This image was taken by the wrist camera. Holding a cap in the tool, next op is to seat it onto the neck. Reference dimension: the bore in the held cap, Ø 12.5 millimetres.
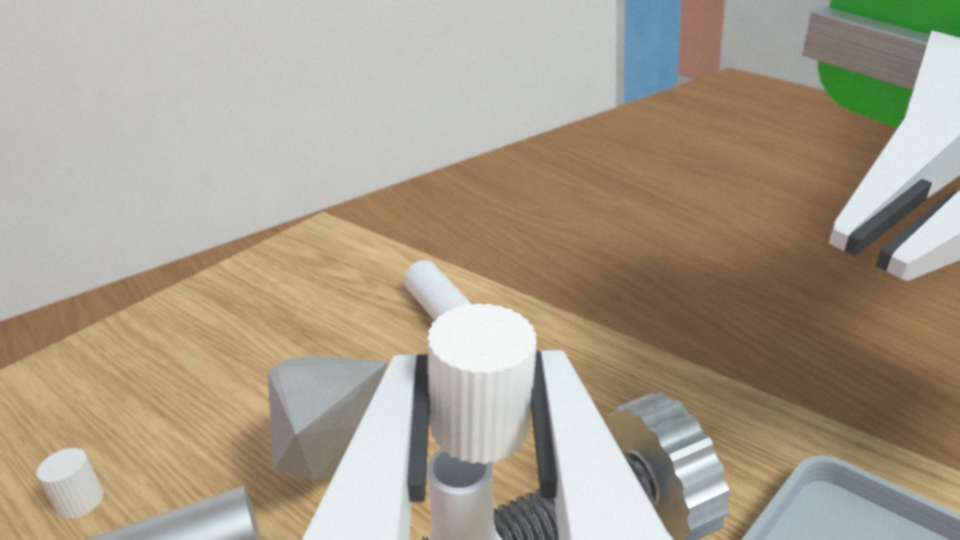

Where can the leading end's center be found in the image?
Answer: x=479, y=425
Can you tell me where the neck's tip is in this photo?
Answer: x=459, y=466
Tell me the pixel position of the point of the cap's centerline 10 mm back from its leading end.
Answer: x=480, y=381
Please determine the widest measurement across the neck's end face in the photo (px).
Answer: 66
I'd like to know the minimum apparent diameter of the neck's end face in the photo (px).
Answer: 51
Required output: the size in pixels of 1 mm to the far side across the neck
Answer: 4.3
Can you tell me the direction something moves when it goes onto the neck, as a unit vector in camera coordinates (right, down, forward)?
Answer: [0.02, 0.84, 0.55]
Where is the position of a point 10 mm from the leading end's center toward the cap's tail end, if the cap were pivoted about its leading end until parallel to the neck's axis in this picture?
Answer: x=478, y=381
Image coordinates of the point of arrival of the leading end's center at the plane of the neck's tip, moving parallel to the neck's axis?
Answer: x=480, y=465
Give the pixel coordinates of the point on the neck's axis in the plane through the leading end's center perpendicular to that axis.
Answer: x=457, y=425
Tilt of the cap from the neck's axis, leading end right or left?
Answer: Left
